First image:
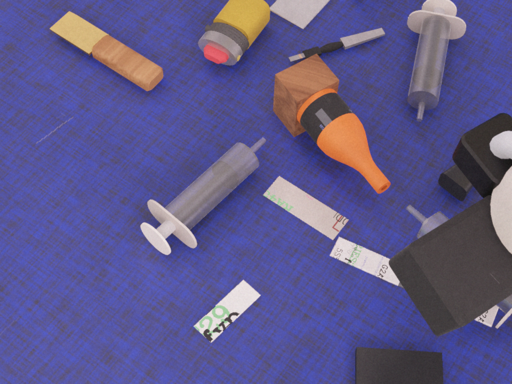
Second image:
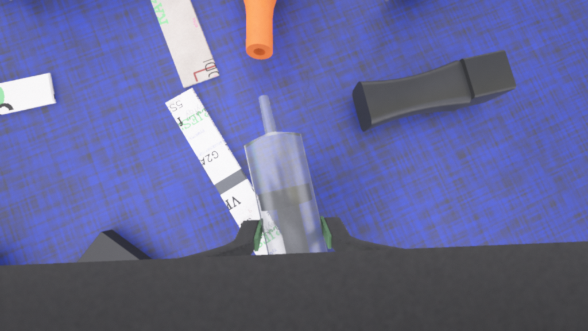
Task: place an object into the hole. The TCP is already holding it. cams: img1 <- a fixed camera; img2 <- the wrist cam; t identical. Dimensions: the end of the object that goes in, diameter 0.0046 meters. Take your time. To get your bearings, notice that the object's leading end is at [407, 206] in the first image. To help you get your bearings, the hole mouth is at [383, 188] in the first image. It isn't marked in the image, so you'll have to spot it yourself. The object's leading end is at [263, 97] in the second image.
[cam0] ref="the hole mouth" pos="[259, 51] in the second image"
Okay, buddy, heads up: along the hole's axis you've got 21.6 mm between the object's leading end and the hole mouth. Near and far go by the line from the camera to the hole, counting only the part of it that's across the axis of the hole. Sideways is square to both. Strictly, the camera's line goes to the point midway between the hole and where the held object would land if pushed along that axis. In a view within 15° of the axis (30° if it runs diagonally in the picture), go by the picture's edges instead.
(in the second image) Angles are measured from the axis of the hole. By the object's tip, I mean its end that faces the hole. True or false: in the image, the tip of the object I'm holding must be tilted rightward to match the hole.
True

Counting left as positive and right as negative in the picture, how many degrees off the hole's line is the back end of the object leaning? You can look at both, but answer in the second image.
-12°

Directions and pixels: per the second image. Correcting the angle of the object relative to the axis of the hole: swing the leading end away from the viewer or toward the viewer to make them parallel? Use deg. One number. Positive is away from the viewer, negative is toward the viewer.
1

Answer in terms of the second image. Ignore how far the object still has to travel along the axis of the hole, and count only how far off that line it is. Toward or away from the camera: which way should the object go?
Away from the camera
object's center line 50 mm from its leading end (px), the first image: [467, 257]
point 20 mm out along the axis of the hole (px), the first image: [402, 210]
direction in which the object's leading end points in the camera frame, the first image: [-0.70, -0.64, 0.31]
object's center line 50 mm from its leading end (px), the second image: [291, 223]
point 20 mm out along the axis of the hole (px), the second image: [259, 98]
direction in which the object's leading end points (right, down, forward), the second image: [-0.22, -0.98, 0.03]
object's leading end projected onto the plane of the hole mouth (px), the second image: [263, 44]
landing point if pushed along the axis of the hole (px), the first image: [387, 182]

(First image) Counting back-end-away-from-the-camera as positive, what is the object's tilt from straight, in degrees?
7 degrees

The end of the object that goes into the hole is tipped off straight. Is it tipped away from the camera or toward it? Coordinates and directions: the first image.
toward

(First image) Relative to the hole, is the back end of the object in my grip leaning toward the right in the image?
Yes

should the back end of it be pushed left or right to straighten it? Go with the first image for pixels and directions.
left
